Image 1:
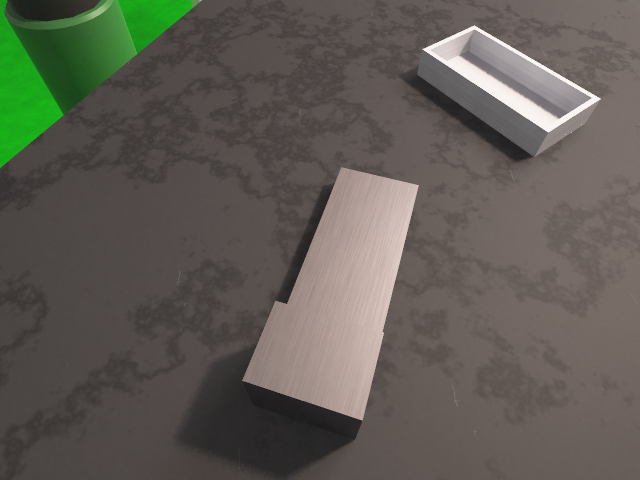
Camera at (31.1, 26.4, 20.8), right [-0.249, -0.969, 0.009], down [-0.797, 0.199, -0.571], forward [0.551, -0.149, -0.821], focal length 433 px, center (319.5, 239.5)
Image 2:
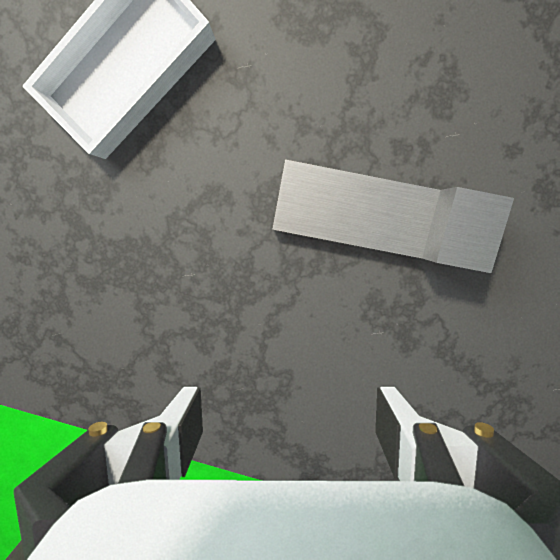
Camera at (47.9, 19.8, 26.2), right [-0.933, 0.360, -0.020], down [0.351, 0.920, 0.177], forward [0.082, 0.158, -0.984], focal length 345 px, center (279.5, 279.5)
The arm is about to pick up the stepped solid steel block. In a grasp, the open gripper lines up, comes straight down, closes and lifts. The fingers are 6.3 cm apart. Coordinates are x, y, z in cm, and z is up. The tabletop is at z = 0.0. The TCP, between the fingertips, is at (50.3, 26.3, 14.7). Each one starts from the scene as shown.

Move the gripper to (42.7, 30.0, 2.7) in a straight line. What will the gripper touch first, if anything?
Nothing

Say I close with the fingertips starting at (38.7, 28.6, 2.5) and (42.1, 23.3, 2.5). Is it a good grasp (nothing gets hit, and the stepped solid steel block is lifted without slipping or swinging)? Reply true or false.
false
